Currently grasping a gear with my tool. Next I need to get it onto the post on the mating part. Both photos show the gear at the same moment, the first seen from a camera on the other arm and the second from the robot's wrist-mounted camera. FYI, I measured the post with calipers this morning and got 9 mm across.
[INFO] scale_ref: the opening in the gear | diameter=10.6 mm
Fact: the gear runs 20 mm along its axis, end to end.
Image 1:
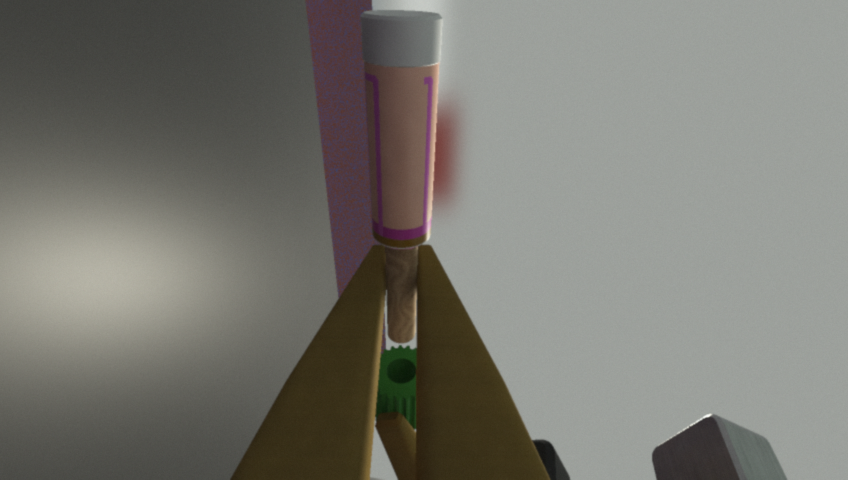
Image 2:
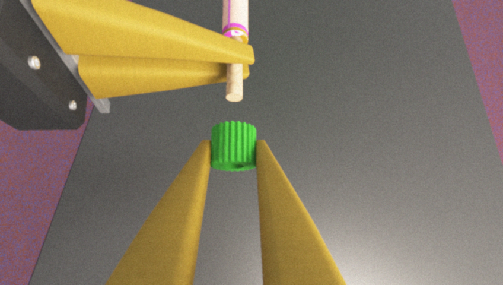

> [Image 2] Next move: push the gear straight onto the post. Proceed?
Yes. It's lined up and straight, so push it straight on.
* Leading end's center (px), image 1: [401, 370]
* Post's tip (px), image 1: [401, 332]
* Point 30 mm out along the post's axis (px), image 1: [401, 389]
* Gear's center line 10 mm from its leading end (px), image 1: [401, 388]
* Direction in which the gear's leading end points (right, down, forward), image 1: [0.03, -0.82, -0.57]
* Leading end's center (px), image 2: [233, 130]
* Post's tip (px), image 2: [234, 97]
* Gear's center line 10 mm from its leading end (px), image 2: [233, 148]
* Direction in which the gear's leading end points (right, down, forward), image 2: [-0.01, -0.95, 0.31]
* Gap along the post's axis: 19.2 mm
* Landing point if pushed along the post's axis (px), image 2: [234, 97]
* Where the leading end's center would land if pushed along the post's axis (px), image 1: [401, 332]
